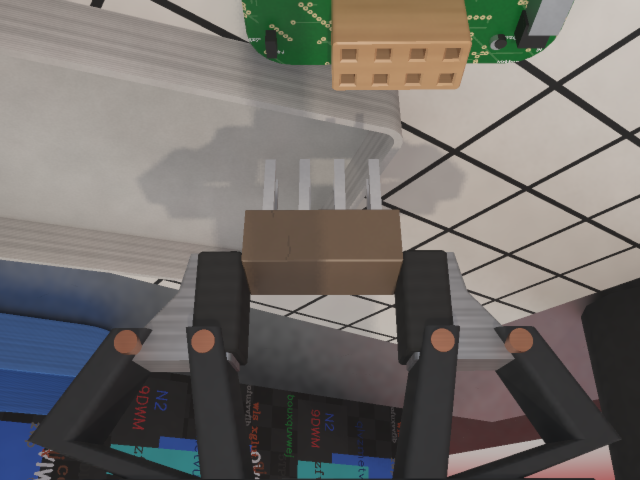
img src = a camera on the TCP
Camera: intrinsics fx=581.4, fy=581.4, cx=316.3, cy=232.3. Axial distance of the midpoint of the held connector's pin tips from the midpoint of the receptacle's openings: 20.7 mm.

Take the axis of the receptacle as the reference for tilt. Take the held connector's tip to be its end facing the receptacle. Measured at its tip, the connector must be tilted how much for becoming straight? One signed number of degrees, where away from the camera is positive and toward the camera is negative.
-2°
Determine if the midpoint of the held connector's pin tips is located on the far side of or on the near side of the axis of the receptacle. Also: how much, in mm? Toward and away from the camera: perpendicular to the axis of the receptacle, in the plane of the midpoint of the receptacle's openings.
far side, 11.6 mm
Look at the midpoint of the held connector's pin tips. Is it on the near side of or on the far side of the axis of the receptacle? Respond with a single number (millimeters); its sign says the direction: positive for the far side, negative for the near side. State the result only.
11.6
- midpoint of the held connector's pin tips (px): (322, 172)
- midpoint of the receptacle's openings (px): (398, 68)
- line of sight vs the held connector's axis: 54 degrees
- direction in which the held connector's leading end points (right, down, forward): [0.00, -0.86, 0.51]
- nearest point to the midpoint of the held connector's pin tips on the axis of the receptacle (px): (405, 137)
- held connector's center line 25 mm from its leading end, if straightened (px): (322, 266)
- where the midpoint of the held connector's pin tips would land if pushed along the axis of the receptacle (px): (321, 106)
